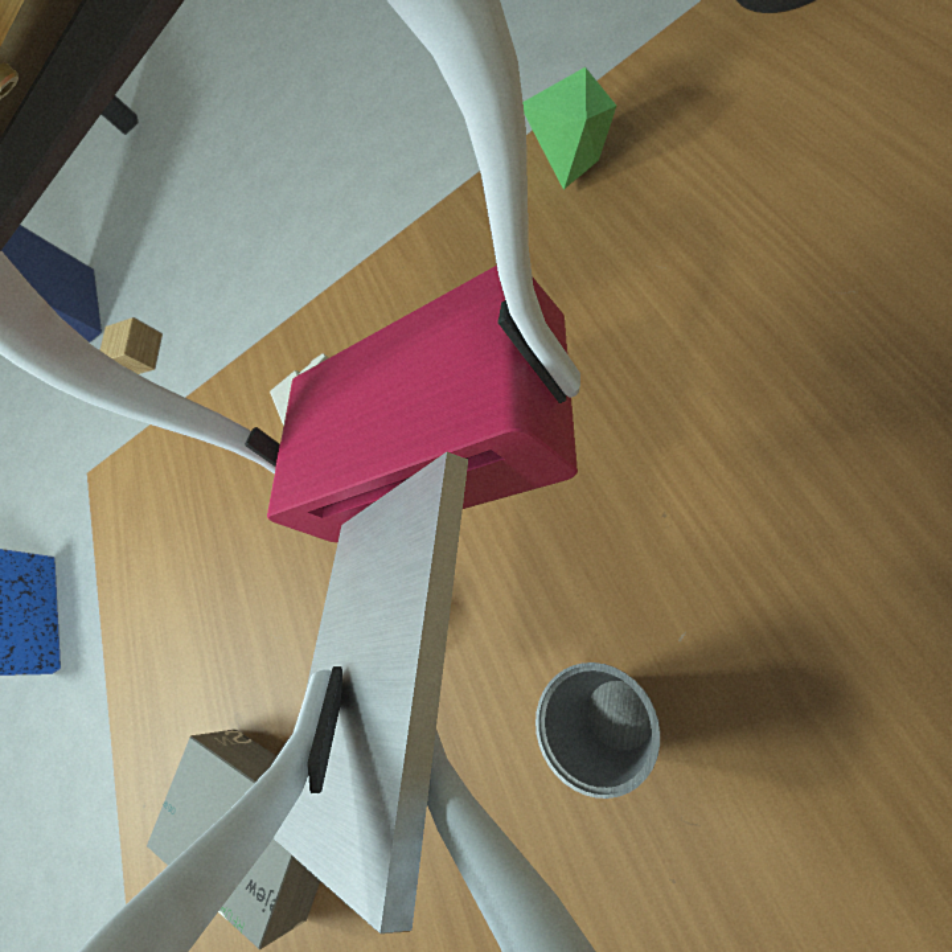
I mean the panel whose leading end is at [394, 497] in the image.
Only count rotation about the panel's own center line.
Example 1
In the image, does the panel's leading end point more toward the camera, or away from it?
Away
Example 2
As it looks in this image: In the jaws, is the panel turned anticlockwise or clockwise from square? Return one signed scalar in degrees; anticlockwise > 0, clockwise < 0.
-28
